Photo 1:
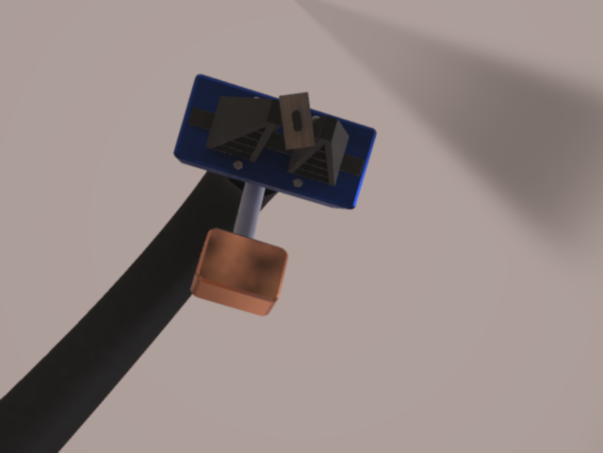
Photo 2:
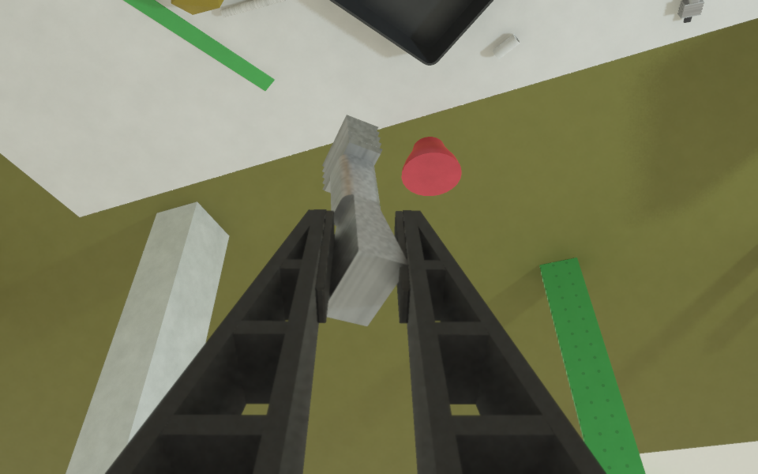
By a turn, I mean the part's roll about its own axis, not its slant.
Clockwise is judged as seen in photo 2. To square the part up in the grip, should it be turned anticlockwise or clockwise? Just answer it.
anticlockwise
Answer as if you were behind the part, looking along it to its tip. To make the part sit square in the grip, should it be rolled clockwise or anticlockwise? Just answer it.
anticlockwise
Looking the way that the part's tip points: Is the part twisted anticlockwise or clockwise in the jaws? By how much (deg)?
25 deg clockwise
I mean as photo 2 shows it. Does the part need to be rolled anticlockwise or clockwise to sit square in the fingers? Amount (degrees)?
25 deg anticlockwise
